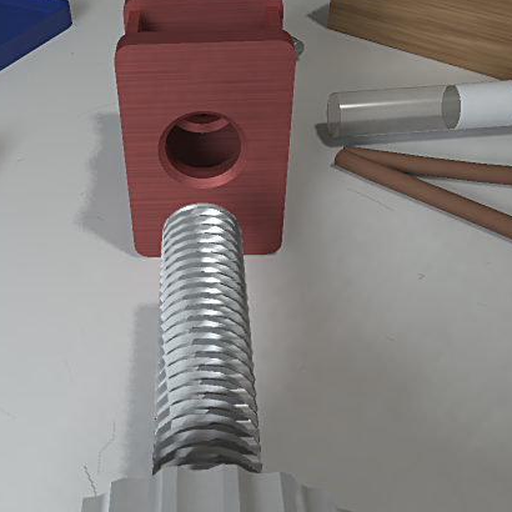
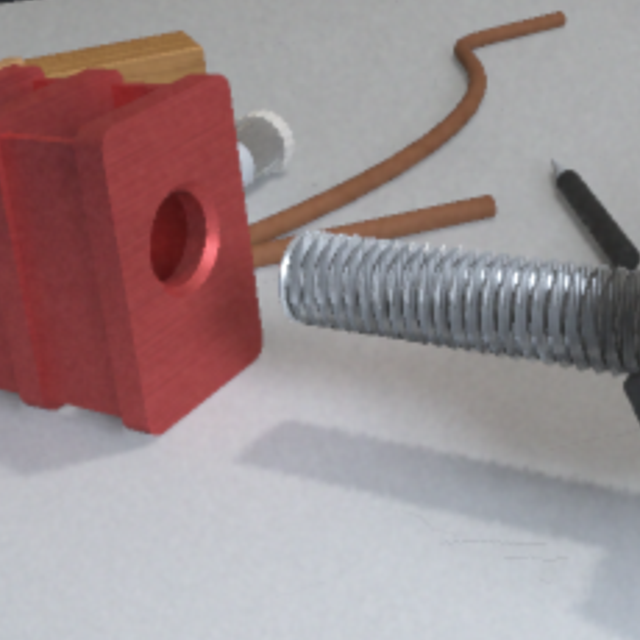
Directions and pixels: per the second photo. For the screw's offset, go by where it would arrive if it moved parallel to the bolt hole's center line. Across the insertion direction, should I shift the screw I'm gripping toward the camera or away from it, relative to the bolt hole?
I should shift it toward the camera.
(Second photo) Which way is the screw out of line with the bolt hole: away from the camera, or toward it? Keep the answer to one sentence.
It is out of line away from the camera.
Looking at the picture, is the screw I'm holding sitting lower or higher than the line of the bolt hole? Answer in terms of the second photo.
lower
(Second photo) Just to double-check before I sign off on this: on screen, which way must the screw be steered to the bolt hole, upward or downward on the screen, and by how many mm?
Upward, 4 mm
